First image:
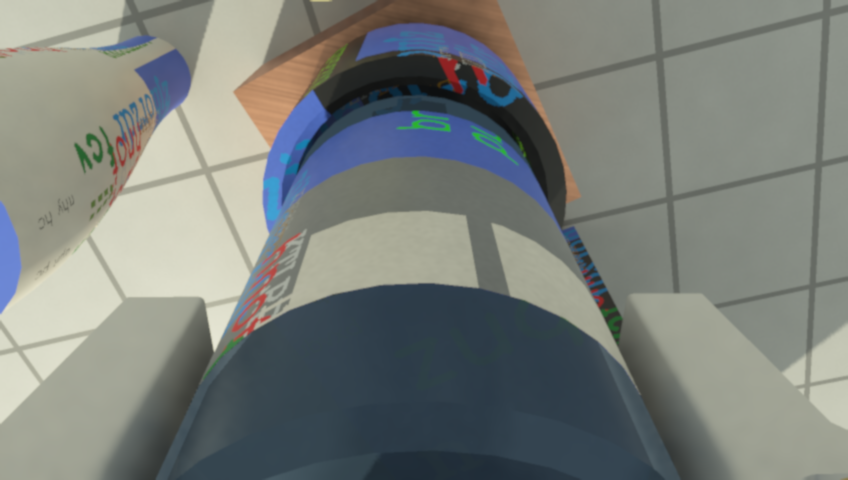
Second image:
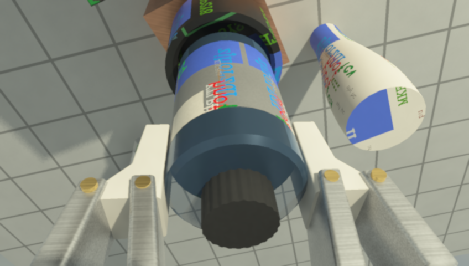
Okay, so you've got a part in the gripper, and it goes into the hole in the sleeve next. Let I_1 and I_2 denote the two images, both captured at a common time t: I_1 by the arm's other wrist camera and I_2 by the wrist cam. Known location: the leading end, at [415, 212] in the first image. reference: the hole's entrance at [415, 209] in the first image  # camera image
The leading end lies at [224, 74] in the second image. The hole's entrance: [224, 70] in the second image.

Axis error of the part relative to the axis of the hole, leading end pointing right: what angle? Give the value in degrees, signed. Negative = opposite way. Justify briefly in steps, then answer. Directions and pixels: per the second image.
Leading end at [224, 74]
50 mm back along its center line: [231, 138]
If it were straight, that would be at [231, 138]
The difference has a component of 0.4 px left
At about 2.61 px/mm, that's 0.4 / 2.61 = 0.2 mm
Its rear end leans asin(0.2 / 50) = 0° that way
Answer: 0
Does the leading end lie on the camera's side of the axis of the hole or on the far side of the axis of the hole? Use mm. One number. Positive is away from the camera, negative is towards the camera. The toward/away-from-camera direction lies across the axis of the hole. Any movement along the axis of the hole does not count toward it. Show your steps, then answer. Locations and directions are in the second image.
The second image: leading end at [224, 74], hole at [224, 70]
The first image: leading end at [415, 212], hole at [415, 209]
Let g be the gap along the axis, d the offset away from the second image's camera, and s the offset to the right in the second image
s ≈ -0.2 mm
In the second image it looks 2.1 mm out along the axis: 0.47 g + 0.88 d = 2.1
In the first image it looks 0.5 mm out along the axis: 0.42 g - 0.9 d + 0.11 s = 0.5
Solving: g = 3.0 mm, d = 0.8 mm
Answer: 0.8
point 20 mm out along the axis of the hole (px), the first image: [415, 260]
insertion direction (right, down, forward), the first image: [-0.02, -0.46, 0.89]
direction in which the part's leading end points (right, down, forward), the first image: [-0.02, -0.46, 0.89]
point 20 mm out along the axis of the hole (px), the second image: [226, 91]
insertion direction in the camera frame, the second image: [-0.08, -0.61, 0.78]
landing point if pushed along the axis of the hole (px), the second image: [224, 72]
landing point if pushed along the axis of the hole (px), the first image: [415, 205]
